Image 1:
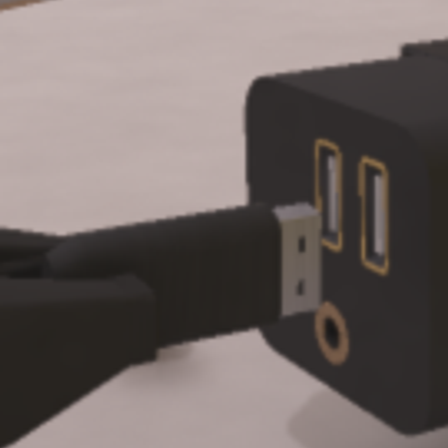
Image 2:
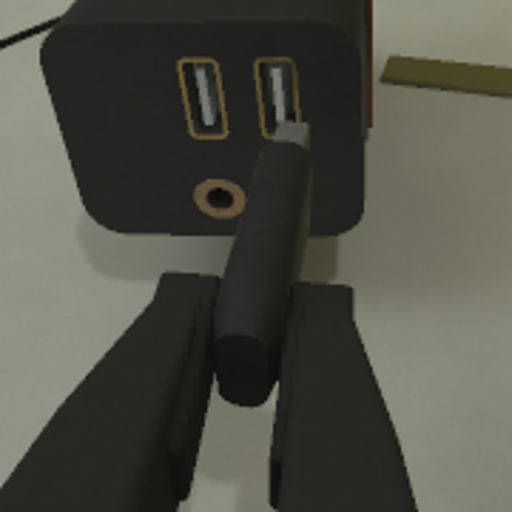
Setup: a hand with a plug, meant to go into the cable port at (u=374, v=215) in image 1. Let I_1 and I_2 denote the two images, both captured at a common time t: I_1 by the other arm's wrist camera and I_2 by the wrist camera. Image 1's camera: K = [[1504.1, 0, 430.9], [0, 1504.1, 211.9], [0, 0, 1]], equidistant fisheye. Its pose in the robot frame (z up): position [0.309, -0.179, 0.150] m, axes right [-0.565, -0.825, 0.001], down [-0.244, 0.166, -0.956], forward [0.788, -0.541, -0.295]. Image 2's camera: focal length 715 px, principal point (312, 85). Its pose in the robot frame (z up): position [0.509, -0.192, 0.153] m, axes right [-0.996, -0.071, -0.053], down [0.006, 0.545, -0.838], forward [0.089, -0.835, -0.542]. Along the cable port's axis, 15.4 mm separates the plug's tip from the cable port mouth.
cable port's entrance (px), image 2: (278, 99)
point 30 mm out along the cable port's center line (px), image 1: (226, 245)

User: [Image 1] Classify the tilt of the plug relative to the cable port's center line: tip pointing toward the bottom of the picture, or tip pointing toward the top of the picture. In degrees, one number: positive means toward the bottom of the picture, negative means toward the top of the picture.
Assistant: +1

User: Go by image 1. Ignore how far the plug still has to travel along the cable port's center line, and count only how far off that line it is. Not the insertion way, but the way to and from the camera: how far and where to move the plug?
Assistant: 3 mm farther from the camera

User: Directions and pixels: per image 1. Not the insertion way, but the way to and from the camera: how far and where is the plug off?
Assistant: 3 mm too close to the camera
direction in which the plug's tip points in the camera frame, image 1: [0.86, -0.15, 0.50]

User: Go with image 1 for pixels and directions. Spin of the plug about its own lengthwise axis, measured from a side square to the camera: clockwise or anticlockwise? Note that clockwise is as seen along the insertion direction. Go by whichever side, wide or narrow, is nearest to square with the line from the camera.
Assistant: clockwise
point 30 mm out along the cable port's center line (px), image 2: (259, 194)
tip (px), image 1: (313, 256)
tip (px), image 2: (293, 158)
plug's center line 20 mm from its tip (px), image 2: (275, 230)
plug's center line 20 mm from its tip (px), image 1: (208, 275)

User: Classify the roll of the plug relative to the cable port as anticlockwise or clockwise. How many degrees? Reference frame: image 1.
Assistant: 5 degrees clockwise

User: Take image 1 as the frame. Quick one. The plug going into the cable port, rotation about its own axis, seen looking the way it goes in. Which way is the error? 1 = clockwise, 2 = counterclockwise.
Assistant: 1
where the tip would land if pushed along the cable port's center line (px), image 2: (299, 113)
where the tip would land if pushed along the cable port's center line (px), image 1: (387, 240)
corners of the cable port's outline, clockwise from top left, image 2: (257, 61), (291, 61), (297, 135), (266, 135)

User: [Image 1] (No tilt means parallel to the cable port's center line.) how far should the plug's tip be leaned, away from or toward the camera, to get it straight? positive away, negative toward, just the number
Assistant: +3°

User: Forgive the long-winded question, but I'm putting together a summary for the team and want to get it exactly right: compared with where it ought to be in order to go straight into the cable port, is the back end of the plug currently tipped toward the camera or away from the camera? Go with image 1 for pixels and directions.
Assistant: Away

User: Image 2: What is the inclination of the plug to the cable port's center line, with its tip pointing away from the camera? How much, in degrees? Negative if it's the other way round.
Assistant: -1
